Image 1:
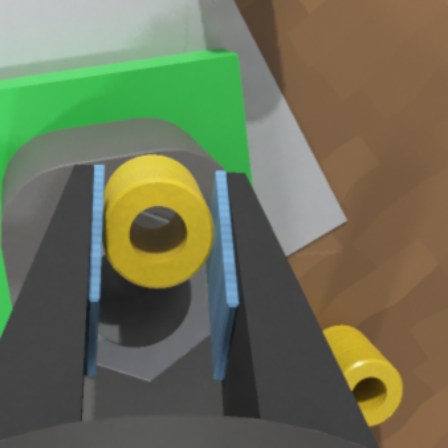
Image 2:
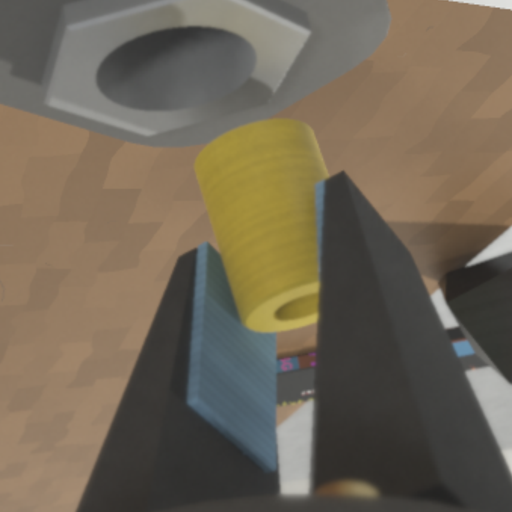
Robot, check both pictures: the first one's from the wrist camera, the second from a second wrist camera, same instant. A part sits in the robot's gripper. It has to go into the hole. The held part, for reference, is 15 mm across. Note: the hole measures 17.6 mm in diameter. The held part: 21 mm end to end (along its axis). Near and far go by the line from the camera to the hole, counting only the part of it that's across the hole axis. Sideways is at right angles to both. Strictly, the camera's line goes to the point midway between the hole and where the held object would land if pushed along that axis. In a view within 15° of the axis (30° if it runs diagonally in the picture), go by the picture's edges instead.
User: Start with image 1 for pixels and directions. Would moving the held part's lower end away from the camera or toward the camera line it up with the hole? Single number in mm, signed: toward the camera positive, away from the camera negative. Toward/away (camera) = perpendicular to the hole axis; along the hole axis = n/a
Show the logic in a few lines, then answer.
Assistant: Image 1: leading end at (152, 203), hole at (137, 296)
Image 2: leading end at (254, 152), hole at (177, 71)
Let g be the gap along the axis, d the offset away from image 1's camera, and s the offset to the right in image 1
s ≈ 8.0 mm
In image 1 it looks -12.3 mm out along the axis: 0.34 g + 0.94 d - 0.07 s = -12.3
In image 2 it looks 11.0 mm out along the axis: 0.87 g - 0.28 d + 0.41 s = 11.0
Solving: g = 4.3 mm, d = -14.1 mm
=> -14.1

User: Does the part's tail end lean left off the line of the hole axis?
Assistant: yes

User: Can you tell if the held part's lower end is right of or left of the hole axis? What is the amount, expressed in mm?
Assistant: right, 8.0 mm

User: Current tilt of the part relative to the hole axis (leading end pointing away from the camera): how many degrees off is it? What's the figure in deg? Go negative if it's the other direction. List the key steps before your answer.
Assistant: If it were straight, the part would be seen about 16° from end-on
It's seen about 12° from end-on
Its tail end leans 16 - 12 = 4° toward the camera, so its leading end points away from the camera
=> 4
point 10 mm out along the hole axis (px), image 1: (145, 317)
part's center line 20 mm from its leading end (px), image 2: (304, 302)
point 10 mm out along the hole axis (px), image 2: (192, 152)
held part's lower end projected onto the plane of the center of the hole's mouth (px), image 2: (247, 120)
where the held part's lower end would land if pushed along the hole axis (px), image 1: (148, 197)

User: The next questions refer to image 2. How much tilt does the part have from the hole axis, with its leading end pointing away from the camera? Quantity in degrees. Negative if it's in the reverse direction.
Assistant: 1
